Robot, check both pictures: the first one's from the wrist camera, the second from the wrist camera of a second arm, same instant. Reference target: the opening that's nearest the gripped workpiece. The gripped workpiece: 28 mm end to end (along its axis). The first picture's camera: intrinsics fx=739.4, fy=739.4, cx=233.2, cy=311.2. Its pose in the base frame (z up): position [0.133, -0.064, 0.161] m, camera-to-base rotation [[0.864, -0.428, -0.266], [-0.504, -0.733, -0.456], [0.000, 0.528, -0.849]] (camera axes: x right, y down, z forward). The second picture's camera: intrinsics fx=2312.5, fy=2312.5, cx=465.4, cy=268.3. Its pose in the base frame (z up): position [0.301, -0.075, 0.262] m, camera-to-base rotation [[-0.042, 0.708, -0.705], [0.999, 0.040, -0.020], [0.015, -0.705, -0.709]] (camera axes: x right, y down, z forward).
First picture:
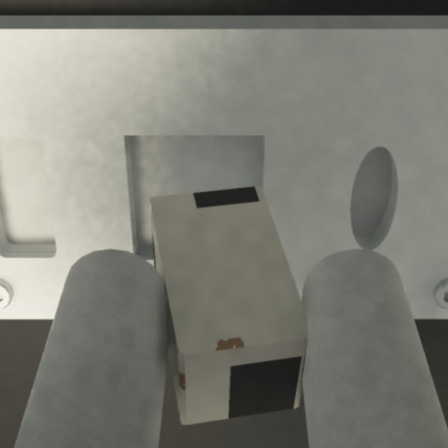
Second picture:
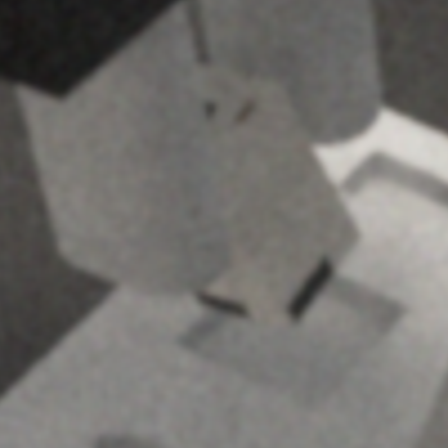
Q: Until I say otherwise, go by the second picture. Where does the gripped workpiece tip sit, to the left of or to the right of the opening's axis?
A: left
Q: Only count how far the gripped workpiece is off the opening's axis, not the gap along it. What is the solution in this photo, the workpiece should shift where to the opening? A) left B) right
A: B
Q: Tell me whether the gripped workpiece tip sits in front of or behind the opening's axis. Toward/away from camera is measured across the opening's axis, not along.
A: in front
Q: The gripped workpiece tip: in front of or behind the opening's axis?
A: in front
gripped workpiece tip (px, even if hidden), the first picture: (205, 230)
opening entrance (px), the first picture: (196, 200)
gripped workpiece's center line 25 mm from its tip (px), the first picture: (239, 365)
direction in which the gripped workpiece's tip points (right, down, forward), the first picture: [-0.20, -0.74, 0.65]
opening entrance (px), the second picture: (293, 325)
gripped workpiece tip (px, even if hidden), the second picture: (280, 273)
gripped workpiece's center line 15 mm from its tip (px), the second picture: (230, 188)
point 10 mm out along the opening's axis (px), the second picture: (290, 268)
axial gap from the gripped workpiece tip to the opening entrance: 10.5 mm
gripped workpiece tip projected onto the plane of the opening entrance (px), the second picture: (284, 332)
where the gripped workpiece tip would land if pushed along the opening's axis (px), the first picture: (207, 201)
